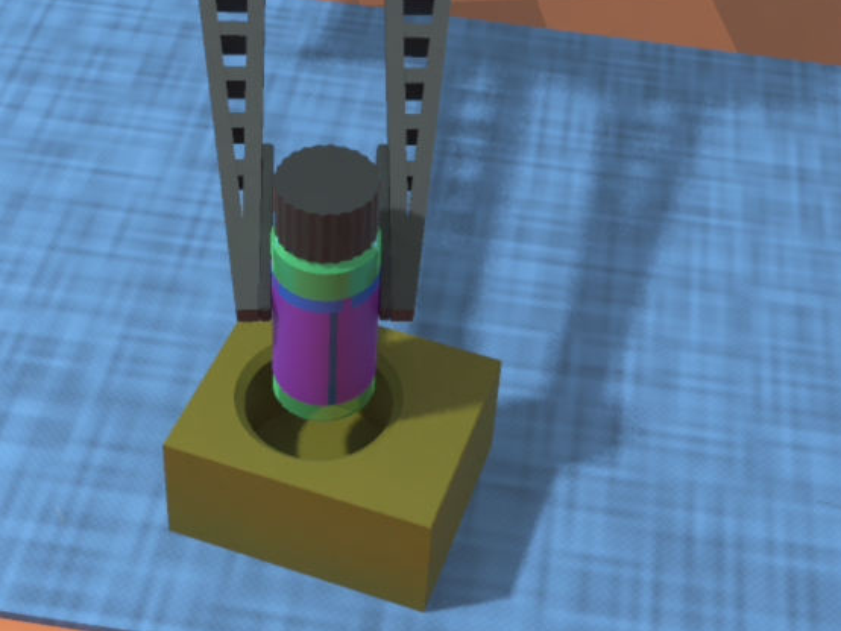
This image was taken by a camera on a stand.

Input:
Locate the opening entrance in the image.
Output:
(319, 394)

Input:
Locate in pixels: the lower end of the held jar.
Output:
(323, 388)

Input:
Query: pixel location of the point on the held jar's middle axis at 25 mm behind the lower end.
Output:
(325, 301)

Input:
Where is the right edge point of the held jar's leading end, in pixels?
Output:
(364, 389)

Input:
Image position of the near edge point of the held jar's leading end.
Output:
(323, 420)

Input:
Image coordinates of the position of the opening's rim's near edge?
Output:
(317, 453)

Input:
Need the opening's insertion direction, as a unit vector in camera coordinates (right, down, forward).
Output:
[-0.06, 0.76, 0.64]

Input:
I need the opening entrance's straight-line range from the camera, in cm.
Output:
34.1 cm

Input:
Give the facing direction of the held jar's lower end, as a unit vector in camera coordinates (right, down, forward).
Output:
[-0.05, 0.76, 0.64]

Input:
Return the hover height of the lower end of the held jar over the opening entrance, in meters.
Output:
0.002 m

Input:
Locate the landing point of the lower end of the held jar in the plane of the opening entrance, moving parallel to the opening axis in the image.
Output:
(323, 395)

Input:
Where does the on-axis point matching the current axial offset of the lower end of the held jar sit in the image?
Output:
(319, 388)
